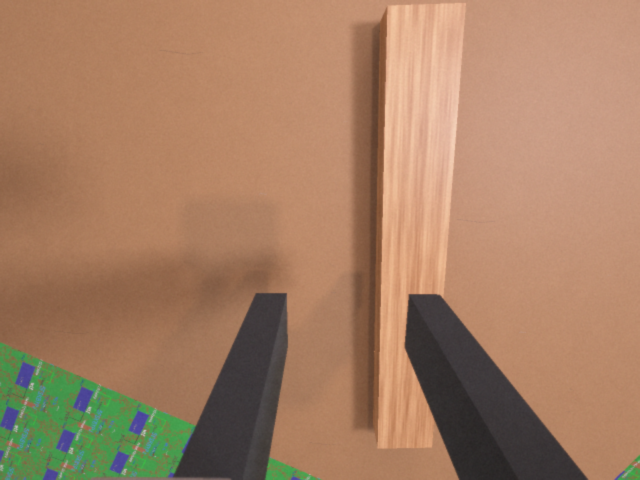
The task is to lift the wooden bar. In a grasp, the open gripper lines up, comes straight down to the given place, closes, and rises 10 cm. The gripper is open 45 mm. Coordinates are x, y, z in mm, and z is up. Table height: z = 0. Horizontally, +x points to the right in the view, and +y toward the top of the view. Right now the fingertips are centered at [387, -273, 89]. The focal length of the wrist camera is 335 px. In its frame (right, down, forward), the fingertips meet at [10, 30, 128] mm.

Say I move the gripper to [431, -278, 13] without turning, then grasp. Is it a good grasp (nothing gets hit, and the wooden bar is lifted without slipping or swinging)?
Yes

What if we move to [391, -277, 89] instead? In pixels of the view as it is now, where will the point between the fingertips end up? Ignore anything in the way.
[356, 326]

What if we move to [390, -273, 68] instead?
[350, 295]

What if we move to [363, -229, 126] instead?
[263, 231]

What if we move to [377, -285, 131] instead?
[319, 434]
